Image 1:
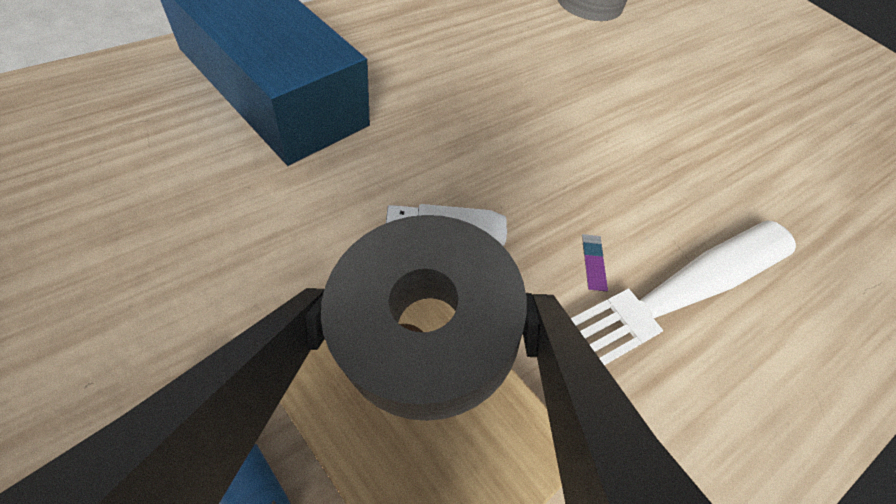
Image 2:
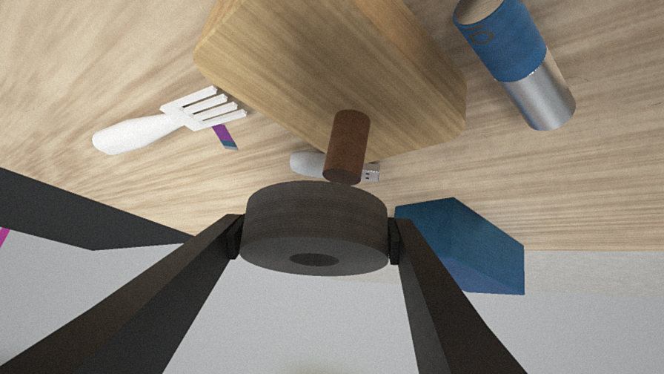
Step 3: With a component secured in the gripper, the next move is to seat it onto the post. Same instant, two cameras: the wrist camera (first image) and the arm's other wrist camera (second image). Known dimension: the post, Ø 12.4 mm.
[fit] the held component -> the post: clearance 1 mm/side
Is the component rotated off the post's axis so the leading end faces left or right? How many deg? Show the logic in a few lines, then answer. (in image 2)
Leading end at (317, 211)
10 mm back along its center line: (315, 243)
If it were straight, that would be at (310, 243)
The difference has a component of 4.6 px right
At about 3.4 px/mm, that's 4.6 / 3.4 = 1.4 mm
Its rear end leans asin(1.4 / 10) = 8° that way, so its leading end points left
=> left, 8°
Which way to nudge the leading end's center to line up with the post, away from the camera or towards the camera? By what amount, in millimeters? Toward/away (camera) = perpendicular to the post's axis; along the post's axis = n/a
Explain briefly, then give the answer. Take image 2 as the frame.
Image 2: leading end at (317, 211), post at (341, 177)
Image 1: leading end at (428, 326), post at (404, 346)
Let g be the gap along the axis, d the offset away from image 2's camera, and s the offset to the right in image 2
s ≈ -5.2 mm
In image 2 it looks 11.6 mm out along the axis: 0.91 g + 0.4 d + 0.01 s = 11.6
In image 1 it looks 4.8 mm out along the axis: 0.38 g + 0.91 d + 0.14 s = 4.8
Solving: g = 12.4 mm, d = 0.9 mm
=> towards, 0.9 mm
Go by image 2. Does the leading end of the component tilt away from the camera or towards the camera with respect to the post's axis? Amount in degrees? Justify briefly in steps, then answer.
If it were straight, the component would be seen about 72° from end-on
It's seen about 68° from end-on
Its rear end leans 72 - 68 = 4° towards the camera, so its leading end points away from the camera
=> away, 4°
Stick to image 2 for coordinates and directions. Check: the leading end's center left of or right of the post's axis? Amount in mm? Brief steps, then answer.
Leading end at (317, 211), post at (341, 177)
Gap along the axis ≈ 12.4 mm
Pushed straight on, it lands at (325, 175)
Its miss has a component of 16.3 px left
Scale that way ≈ 3.15 px/mm
Offset = 16.3 / 3.15 = 5.2 mm
=> left, 5.2 mm
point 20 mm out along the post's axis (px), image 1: (407, 310)
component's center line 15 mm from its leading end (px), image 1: (423, 299)
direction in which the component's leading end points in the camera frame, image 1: [0.04, 0.51, 0.86]
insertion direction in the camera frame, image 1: [-0.11, 0.55, 0.83]
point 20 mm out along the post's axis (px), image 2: (329, 238)
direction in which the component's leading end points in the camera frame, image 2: [0.04, -0.90, 0.44]
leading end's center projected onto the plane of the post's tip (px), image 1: (425, 347)
